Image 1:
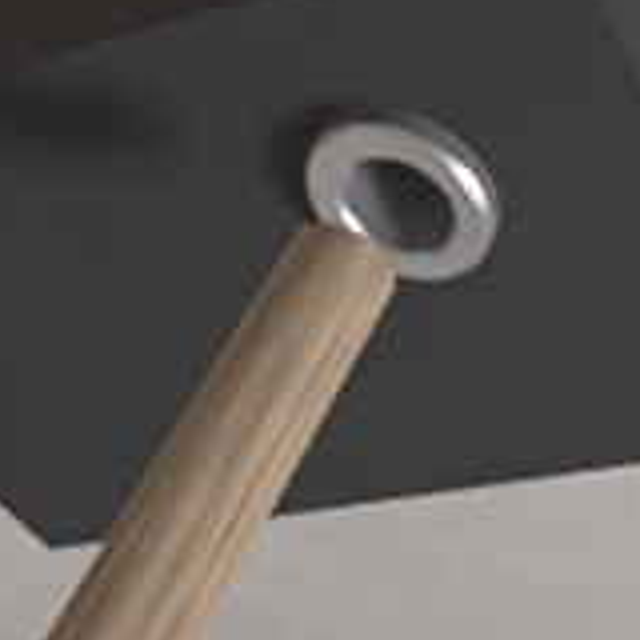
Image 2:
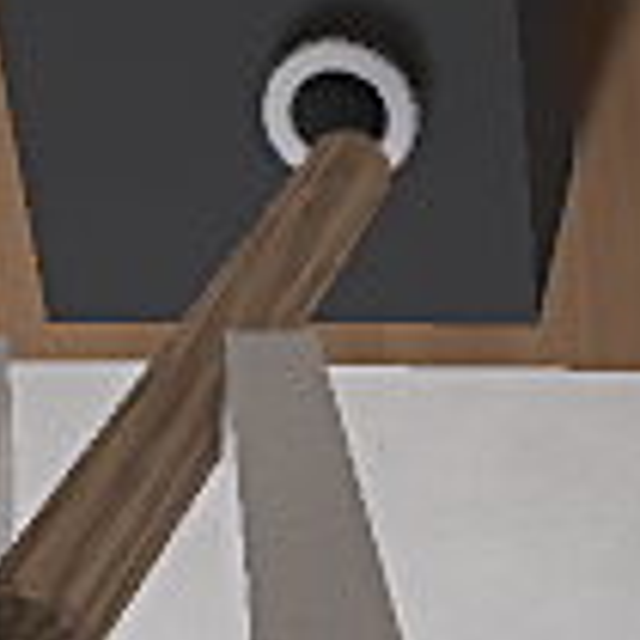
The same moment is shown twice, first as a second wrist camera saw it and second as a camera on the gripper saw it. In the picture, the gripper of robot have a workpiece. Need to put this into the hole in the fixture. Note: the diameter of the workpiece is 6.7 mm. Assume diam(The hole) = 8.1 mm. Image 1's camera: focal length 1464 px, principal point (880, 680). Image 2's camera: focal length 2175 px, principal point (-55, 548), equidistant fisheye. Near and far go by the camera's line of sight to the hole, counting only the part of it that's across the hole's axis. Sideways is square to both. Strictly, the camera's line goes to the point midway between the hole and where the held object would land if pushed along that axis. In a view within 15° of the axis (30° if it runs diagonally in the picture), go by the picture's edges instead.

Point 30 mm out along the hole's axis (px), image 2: (259, 278)
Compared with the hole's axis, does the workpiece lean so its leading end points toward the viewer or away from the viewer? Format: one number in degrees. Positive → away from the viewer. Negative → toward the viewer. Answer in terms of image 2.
5
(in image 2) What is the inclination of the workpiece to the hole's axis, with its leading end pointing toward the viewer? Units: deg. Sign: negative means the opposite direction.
-5
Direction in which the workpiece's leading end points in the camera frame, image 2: [0.37, -0.46, 0.81]
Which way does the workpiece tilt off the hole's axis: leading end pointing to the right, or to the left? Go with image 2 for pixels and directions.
Right
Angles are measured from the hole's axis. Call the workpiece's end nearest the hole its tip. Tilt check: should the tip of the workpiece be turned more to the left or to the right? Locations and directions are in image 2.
left
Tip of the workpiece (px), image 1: (348, 257)
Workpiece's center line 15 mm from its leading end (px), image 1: (250, 425)
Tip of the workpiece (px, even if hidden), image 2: (351, 168)
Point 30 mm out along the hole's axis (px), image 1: (244, 529)
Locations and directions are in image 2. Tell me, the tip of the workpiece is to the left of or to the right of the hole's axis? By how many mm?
Right, 2.7 mm
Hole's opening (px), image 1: (397, 208)
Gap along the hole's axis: 8.6 mm
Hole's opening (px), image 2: (338, 116)
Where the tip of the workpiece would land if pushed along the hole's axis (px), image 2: (369, 126)
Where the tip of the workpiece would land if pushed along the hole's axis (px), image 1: (388, 176)
